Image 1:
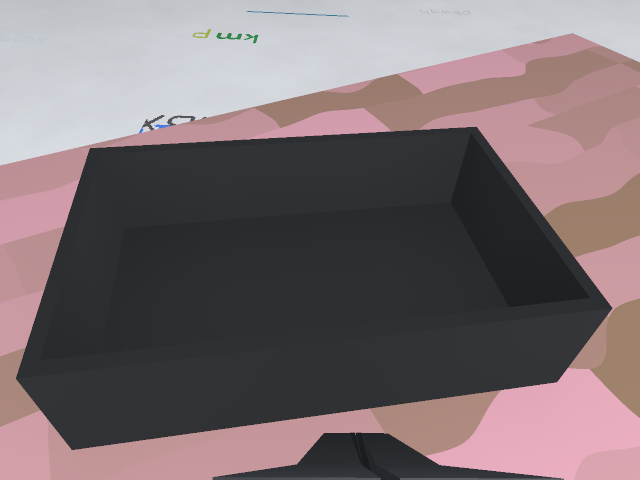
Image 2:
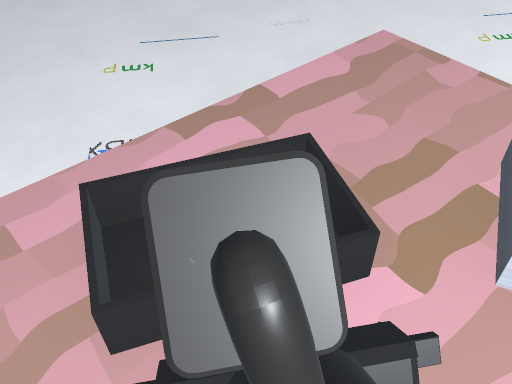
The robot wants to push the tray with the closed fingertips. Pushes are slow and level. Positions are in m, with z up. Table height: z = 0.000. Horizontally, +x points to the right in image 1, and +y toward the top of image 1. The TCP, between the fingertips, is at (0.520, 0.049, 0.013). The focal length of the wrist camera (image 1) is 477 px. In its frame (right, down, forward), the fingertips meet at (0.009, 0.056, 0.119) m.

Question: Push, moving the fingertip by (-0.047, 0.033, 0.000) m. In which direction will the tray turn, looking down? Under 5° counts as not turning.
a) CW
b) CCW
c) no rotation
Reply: a

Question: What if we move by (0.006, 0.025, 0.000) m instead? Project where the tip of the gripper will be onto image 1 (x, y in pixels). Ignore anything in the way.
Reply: (371, 375)
